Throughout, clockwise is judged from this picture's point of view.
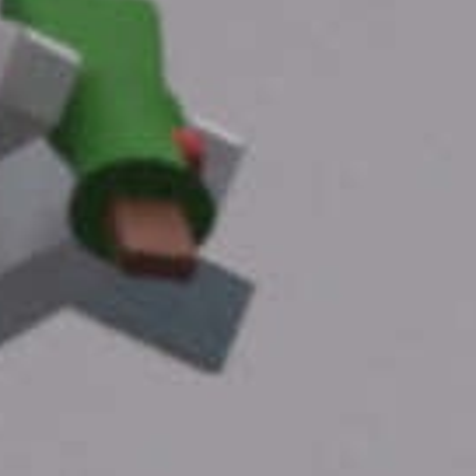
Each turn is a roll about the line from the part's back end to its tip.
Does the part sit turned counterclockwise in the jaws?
Yes
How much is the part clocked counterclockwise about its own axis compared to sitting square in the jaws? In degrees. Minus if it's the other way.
+20.8
